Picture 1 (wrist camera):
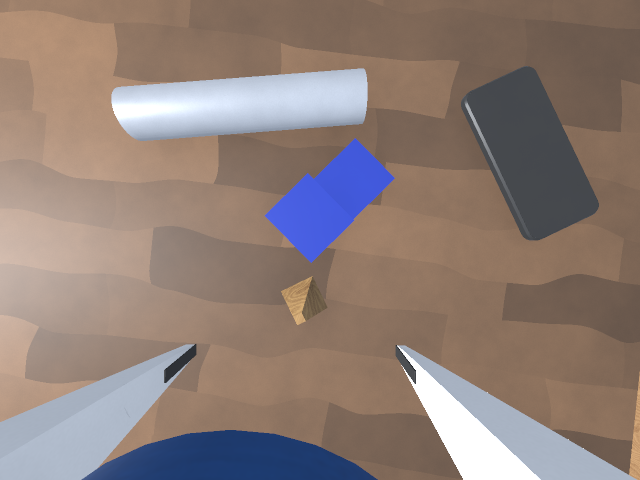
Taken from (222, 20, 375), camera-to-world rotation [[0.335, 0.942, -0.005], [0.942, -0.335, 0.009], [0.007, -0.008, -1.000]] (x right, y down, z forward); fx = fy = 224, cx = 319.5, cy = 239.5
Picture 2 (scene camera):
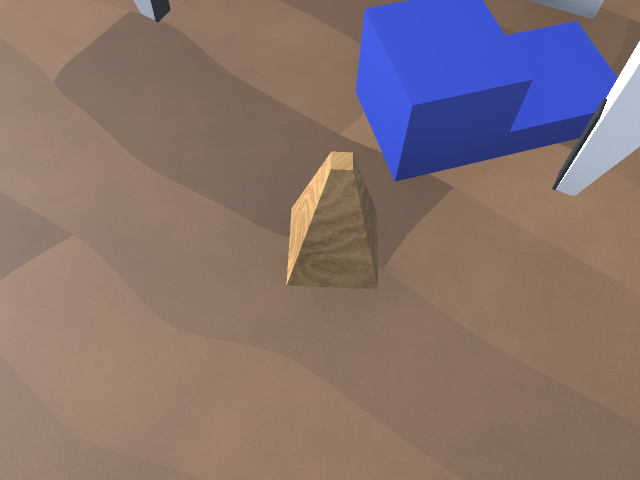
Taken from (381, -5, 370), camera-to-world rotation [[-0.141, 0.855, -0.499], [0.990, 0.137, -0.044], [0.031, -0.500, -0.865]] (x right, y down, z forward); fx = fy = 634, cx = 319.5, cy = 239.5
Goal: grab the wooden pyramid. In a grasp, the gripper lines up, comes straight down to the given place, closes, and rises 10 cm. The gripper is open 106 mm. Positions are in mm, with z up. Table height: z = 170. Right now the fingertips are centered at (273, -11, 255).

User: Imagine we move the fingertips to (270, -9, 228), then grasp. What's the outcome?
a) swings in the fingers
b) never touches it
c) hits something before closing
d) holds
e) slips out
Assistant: b

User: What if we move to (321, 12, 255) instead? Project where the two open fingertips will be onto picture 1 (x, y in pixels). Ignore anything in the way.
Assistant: (267, 420) and (465, 421)

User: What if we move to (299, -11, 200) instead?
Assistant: (246, 347) and (382, 348)

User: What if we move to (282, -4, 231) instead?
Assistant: (232, 340) and (396, 340)

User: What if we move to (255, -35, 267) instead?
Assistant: (122, 342) and (344, 344)

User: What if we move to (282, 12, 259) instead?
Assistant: (241, 354) and (445, 355)

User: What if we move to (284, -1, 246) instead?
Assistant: (228, 354) and (412, 355)

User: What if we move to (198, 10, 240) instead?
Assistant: (202, 209) and (377, 210)

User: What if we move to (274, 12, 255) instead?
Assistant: (238, 336) and (436, 337)
